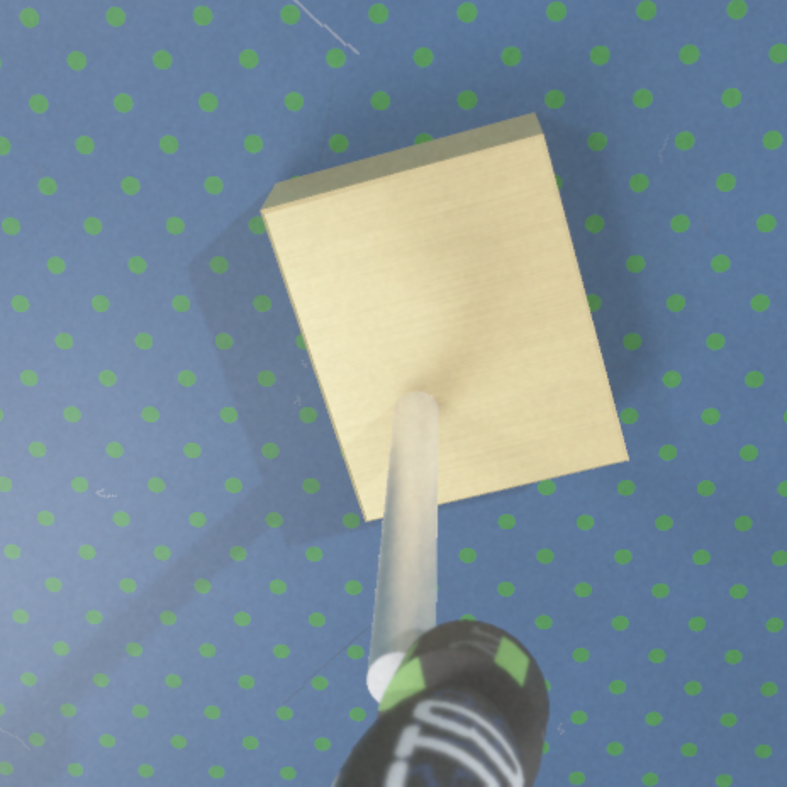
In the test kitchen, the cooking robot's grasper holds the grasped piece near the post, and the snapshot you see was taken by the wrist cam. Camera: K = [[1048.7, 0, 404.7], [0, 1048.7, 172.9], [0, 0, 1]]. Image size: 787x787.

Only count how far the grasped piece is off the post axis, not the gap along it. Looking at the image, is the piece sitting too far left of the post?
No
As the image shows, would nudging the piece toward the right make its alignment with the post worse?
Yes
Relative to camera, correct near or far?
Far
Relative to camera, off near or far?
Near
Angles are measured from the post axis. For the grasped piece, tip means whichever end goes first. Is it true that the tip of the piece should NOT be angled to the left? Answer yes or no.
no
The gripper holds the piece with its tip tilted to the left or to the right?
The tip is tilted to the right.
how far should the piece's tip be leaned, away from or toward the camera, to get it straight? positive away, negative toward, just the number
-19°
